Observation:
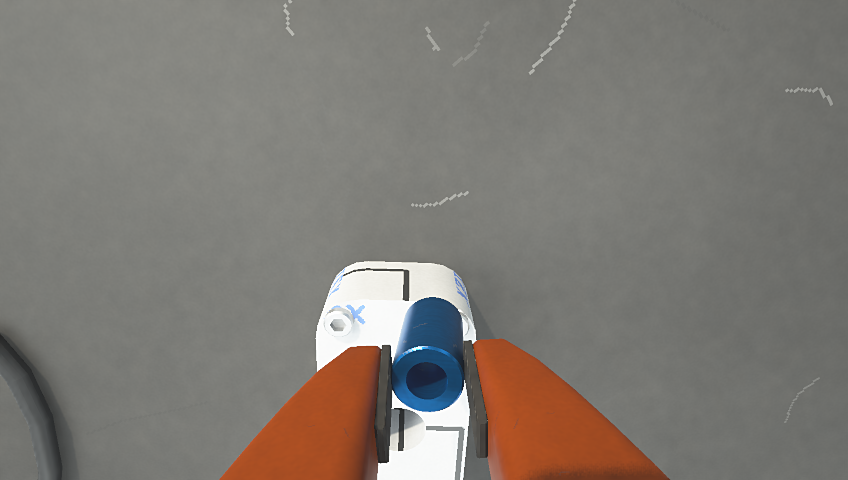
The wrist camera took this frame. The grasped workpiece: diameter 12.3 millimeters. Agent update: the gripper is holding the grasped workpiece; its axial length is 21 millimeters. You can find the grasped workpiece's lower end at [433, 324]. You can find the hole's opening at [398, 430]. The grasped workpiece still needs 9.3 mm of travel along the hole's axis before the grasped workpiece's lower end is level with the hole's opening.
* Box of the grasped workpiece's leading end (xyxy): [403, 297, 462, 351]
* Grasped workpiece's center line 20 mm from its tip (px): [427, 377]
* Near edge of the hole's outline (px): [398, 408]
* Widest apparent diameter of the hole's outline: 55 px
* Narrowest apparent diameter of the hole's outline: 43 px
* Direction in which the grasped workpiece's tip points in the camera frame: [0.07, -0.26, 0.96]
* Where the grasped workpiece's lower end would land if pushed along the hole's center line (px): [431, 303]
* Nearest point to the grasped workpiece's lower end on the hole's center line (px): [397, 459]
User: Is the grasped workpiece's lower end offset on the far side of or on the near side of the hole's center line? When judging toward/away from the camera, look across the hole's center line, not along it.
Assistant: Near side
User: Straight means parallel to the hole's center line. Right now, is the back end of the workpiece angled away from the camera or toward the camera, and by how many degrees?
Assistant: Toward the camera, 6 degrees
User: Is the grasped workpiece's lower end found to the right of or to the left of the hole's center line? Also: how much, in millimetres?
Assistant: Right, 8 mm
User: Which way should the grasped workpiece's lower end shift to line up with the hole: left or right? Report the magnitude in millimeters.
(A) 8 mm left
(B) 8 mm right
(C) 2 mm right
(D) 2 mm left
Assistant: A
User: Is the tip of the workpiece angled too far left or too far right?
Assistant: Too far right
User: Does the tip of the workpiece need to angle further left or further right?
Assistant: Further left
